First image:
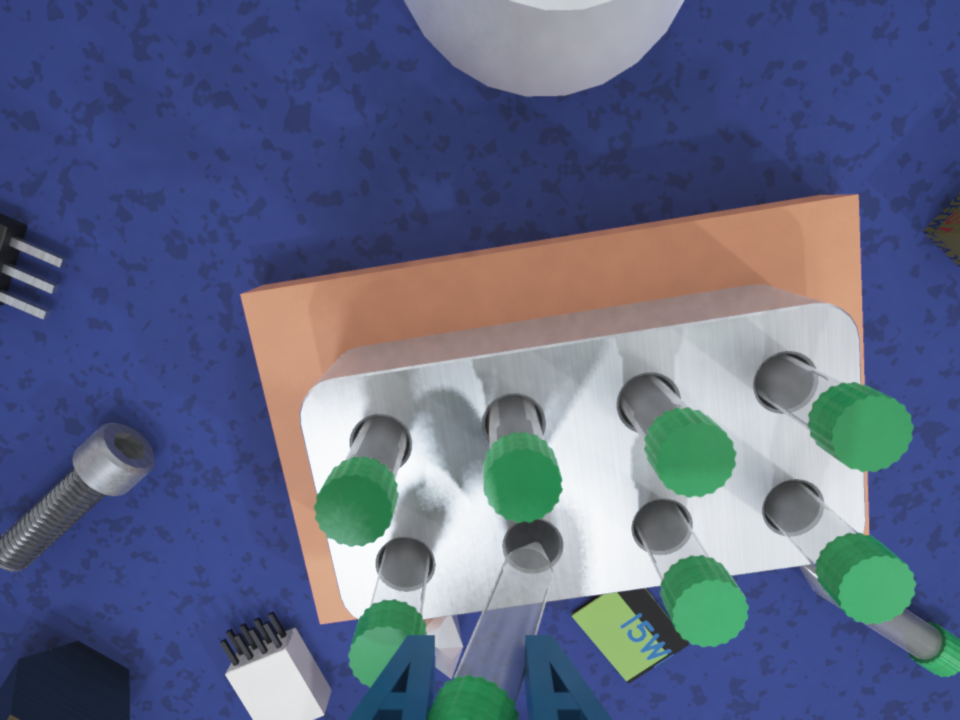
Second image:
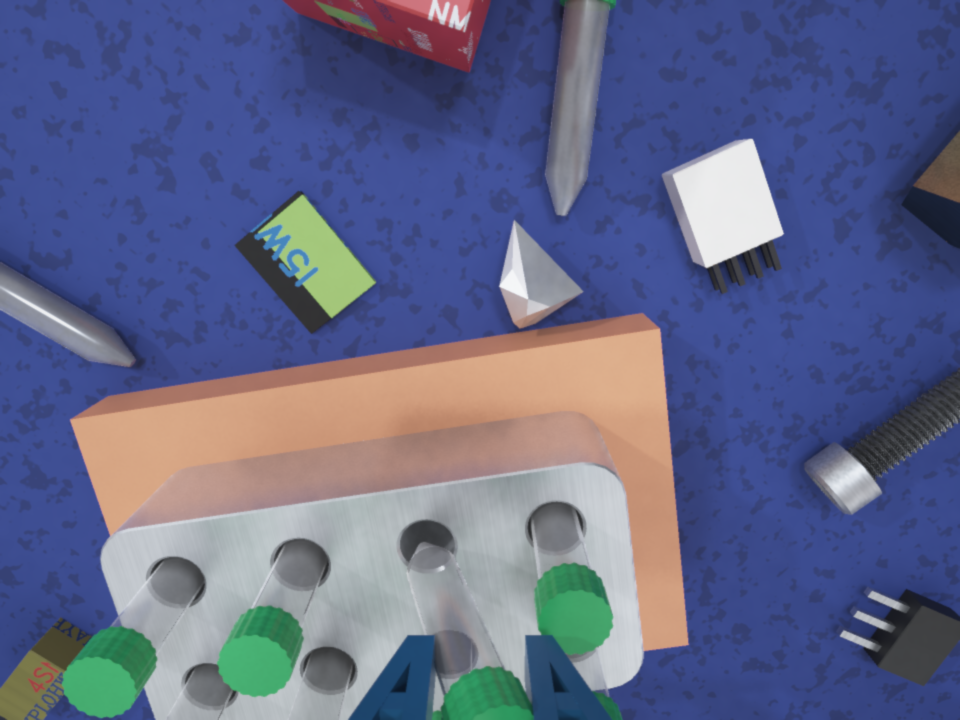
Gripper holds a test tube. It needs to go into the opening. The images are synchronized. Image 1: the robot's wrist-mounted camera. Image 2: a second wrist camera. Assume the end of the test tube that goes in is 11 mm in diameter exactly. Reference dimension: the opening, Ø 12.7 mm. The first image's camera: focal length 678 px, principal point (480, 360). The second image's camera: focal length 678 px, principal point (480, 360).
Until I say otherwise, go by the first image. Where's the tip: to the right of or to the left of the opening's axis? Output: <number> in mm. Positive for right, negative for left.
1
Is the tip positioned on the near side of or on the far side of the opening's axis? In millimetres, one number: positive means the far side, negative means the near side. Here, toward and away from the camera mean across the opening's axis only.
0
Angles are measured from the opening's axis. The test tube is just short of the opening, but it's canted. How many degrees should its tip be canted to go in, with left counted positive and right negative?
+15°
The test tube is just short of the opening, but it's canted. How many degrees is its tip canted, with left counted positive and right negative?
-15°
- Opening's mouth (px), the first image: (532, 546)
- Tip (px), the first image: (536, 547)
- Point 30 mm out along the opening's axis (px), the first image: (545, 626)
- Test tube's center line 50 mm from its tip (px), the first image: (478, 708)
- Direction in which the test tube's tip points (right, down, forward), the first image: [0.26, -0.26, 0.93]
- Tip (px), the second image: (423, 547)
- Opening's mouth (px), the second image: (427, 546)
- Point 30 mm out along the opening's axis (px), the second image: (415, 633)
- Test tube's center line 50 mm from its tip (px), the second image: (481, 701)
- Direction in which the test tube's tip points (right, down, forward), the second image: [-0.26, -0.23, 0.94]
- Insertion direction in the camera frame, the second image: [0.00, -0.27, 0.96]
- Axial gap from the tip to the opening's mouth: 1 mm
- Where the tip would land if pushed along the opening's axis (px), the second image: (423, 546)
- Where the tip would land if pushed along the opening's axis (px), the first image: (536, 546)
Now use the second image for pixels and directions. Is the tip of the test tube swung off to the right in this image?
No.
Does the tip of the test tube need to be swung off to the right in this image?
Yes.
